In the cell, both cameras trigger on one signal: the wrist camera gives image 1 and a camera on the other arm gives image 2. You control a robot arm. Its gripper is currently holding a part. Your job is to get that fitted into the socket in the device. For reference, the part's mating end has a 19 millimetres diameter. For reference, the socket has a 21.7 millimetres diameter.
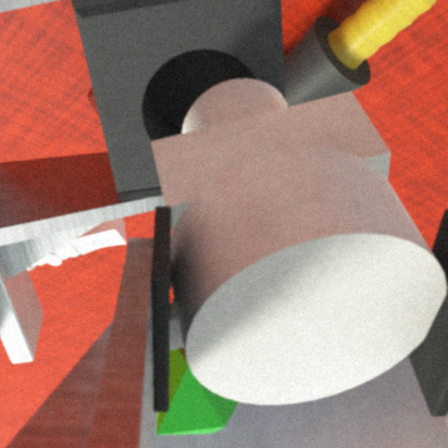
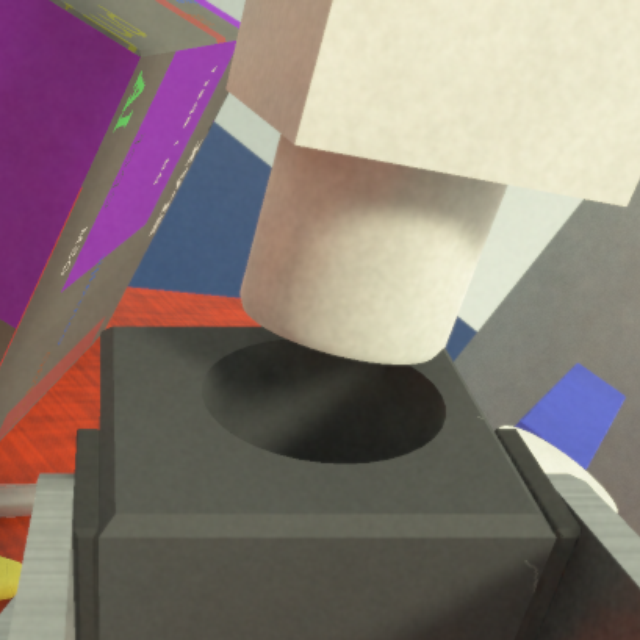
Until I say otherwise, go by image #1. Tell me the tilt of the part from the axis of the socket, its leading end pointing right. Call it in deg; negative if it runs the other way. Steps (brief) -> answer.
Leading end at (234, 126)
30 mm back along its center line: (280, 243)
If it were straight, that would be at (250, 219)
The difference has a component of 27.7 px right
At about 7.17 px/mm, that's 27.7 / 7.17 = 3.9 mm
Its tail end leans asin(3.9 / 30) = 7° that way, so its leading end points left
=> -7

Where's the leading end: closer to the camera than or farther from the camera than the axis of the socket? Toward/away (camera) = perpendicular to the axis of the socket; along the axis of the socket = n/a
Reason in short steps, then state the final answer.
Image #1: leading end at (234, 126), socket at (202, 110)
Image #2: leading end at (338, 324), socket at (321, 395)
Let g be the gap along the axis, d the offset away from image #1's camera, and s the offset to the right in image #1
s ≈ 5.3 mm
In image #1 it looks 3.2 mm out along the axis: 0.4 g + 0.92 d - 0.05 s = 3.2
In image #2 it looks 6.5 mm out along the axis: 0.87 g + 0.14 d + 0.48 s = 6.5
Solving: g = 4.2 mm, d = 1.9 mm
=> Farther

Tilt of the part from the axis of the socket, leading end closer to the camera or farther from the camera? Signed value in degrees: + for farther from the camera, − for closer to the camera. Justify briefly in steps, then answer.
Leading end at (234, 126)
30 mm back along its center line: (280, 243)
If it were straight, that would be at (250, 219)
The difference has a component of 30.7 px farther from the camera
At about 5.87 px/mm, that's 30.7 / 5.87 = 5.2 mm
Its tail end leans asin(5.2 / 30) = 10° that way, so its leading end points closer to the camera
=> -10
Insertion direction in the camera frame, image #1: [0.02, -0.64, 0.77]
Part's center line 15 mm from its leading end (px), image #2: (394, 151)
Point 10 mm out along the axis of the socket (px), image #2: (340, 290)
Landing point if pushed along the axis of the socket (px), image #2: (331, 366)
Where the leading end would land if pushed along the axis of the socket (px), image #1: (232, 116)

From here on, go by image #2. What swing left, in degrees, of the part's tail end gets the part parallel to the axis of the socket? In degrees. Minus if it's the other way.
8

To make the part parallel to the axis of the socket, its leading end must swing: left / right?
Right
